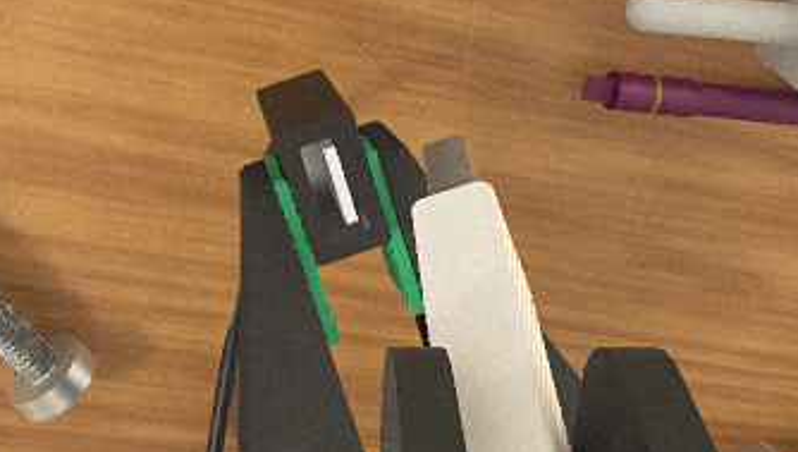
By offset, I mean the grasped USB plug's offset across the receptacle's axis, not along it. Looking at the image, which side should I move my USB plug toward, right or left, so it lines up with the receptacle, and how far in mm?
Left, 10.5 mm
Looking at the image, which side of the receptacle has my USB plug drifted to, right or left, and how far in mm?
Right, 10.5 mm
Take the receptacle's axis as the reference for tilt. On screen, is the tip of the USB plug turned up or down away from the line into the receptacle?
up
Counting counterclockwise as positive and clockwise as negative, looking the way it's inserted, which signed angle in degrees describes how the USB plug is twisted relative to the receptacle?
5°
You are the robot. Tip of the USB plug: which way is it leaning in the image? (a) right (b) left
a
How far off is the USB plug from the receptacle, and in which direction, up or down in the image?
5.3 mm up
